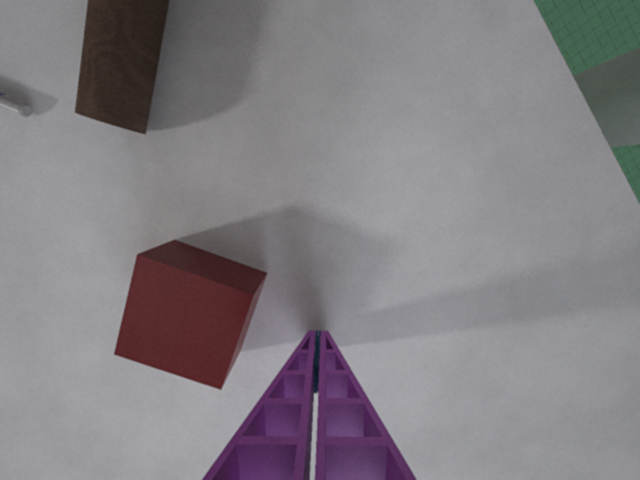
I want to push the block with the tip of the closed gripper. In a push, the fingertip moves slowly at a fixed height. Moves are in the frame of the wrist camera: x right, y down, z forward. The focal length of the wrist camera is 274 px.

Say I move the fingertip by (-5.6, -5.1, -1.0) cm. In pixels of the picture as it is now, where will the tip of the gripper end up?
(222, 260)

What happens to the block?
It slides, and turns counterclockwise by about 50° (seen from above).
